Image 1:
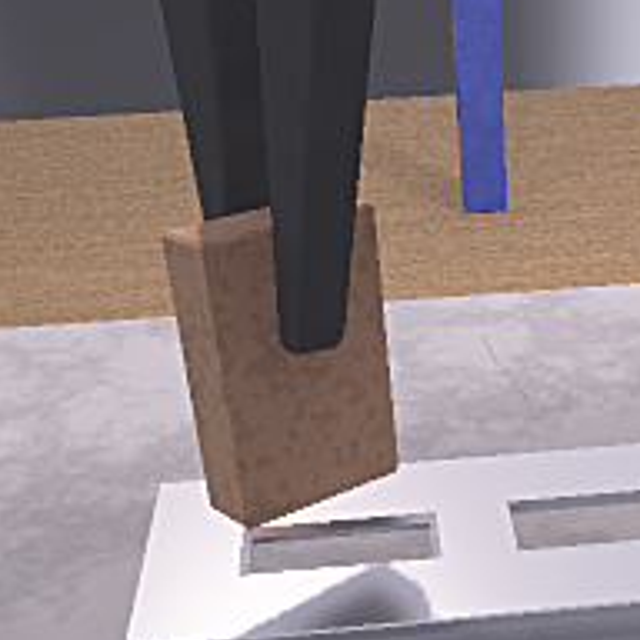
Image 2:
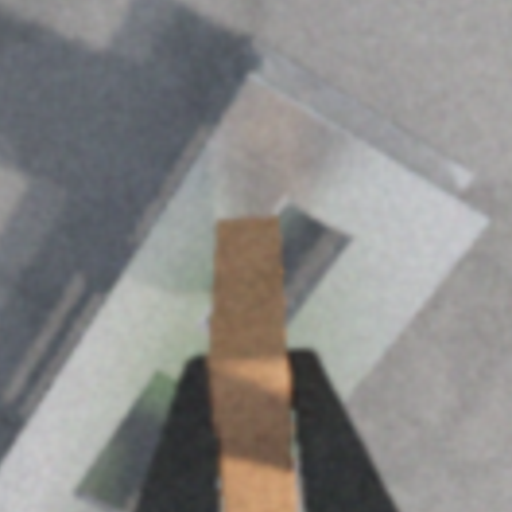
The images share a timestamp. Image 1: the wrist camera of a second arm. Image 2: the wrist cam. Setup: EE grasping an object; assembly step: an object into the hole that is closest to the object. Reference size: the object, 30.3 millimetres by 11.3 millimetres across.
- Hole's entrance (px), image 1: [340, 543]
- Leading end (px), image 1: [307, 491]
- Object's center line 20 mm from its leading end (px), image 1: [291, 378]
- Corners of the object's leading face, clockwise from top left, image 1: [216, 510], [359, 456], [393, 473], [249, 530]
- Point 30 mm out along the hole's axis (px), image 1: [320, 388]
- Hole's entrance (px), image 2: [272, 282]
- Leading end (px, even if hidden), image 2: [253, 288]
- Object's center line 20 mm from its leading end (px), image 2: [253, 348]
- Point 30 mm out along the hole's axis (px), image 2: [267, 365]
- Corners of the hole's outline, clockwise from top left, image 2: [287, 204], [344, 238], [258, 355], [203, 324]
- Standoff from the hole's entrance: 14.3 mm
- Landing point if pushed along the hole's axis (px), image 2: [256, 253]
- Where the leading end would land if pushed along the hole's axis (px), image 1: [317, 563]
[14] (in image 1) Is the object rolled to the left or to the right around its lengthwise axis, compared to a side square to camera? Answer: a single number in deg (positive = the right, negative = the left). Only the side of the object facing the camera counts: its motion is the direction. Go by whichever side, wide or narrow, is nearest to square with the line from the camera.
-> 31
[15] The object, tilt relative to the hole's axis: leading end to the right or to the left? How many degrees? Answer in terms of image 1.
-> 0 deg
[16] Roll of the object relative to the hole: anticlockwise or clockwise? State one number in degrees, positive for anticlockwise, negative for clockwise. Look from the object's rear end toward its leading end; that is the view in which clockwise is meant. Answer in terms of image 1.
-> 36
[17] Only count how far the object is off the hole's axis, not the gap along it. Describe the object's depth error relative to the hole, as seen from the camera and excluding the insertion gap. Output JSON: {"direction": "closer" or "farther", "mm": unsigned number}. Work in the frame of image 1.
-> {"direction": "closer", "mm": 5.9}
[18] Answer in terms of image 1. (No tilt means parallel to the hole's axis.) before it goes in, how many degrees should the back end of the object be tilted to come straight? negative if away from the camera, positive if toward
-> +3°
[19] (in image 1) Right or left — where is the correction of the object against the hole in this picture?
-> Right
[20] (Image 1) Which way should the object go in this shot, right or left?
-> It should go right.
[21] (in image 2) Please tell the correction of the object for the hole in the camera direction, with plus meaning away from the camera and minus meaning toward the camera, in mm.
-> +6.4 mm
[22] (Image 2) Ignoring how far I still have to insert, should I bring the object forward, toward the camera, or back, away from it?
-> I should bring it back.
